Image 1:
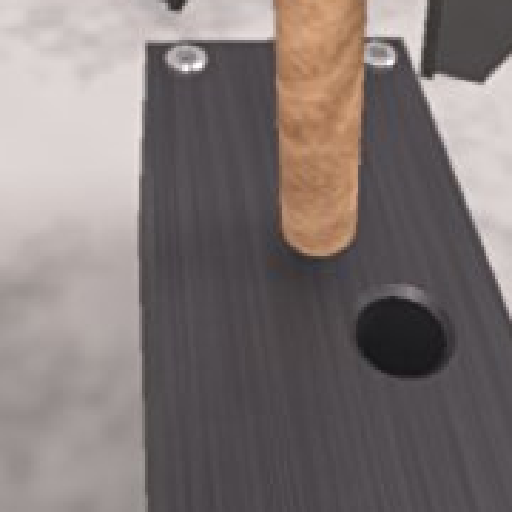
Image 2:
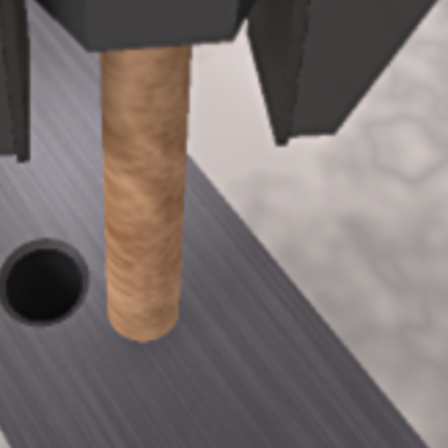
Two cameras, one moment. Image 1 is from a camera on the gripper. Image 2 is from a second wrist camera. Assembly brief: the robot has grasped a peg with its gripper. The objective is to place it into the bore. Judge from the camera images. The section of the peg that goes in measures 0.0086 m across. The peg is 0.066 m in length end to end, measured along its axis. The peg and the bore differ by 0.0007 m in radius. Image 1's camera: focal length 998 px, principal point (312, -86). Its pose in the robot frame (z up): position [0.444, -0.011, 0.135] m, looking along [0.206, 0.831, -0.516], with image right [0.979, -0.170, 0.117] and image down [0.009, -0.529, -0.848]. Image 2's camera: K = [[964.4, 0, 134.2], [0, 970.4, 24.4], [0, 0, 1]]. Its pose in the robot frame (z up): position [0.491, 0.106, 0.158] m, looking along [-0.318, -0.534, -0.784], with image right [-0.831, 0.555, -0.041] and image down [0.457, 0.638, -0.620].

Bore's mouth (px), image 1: (401, 329)
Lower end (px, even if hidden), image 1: (318, 225)
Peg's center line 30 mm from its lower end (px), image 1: (320, 51)
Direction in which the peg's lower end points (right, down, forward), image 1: [0.00, 0.76, 0.65]
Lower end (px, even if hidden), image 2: (143, 312)
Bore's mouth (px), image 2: (43, 281)
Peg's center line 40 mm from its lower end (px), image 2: (145, 70)
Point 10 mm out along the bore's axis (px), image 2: (33, 247)
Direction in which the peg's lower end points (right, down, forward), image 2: [0.00, 0.76, 0.65]
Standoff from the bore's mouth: 3.6 mm
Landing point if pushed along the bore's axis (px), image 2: (144, 323)
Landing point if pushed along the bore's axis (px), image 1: (315, 246)
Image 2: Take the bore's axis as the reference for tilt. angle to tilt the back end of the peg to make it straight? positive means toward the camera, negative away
+10.4°
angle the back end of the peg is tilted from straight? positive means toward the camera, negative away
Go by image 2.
-10.4°
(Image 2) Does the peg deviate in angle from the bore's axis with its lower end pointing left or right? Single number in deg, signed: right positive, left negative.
-4.5
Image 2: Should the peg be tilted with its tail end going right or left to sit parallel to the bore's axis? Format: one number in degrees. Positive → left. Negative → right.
4.5
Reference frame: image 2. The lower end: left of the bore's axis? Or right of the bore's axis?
Right
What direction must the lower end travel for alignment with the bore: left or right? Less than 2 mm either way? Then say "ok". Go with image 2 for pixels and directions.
Left
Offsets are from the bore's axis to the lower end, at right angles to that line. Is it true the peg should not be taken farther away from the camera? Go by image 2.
No
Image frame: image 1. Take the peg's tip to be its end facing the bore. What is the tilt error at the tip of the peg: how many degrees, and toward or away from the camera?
10.4° away from the camera
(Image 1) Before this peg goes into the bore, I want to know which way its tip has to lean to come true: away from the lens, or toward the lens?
Toward the lens
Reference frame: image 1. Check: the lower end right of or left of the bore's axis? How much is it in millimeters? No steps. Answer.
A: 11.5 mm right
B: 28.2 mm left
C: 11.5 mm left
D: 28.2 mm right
C
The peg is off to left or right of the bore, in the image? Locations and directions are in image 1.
Left
